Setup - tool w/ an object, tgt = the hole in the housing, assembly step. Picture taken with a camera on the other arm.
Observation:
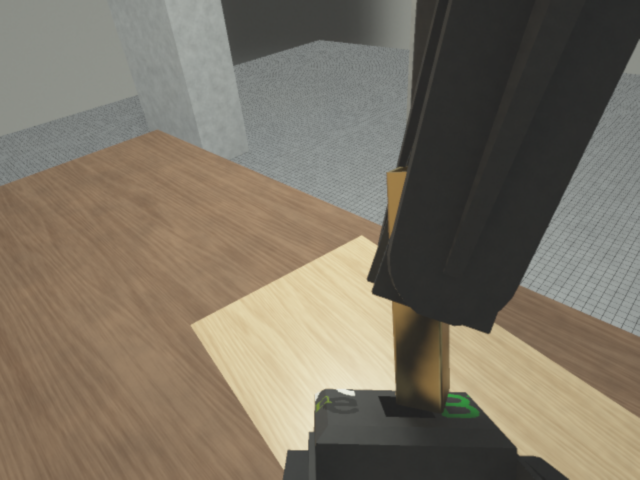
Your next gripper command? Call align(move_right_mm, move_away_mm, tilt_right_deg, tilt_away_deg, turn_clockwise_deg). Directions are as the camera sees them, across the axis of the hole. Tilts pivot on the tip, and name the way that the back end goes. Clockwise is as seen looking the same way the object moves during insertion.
align(-3.8, -1.0, 3, 13, -27)

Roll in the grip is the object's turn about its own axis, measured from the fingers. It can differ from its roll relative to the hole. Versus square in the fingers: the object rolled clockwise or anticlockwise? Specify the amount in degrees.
clockwise, 23 degrees

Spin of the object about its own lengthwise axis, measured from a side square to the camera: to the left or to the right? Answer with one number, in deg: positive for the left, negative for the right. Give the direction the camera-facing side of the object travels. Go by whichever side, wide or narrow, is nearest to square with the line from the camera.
+12
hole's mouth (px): (405, 406)
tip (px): (423, 395)
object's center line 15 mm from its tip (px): (421, 333)
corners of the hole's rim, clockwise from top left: (377, 395), (422, 397), (436, 418), (385, 416)
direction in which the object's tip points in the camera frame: [0.08, 0.97, 0.24]
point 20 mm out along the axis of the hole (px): (408, 316)
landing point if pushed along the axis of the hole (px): (423, 406)
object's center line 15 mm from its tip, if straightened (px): (426, 327)
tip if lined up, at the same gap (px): (405, 394)
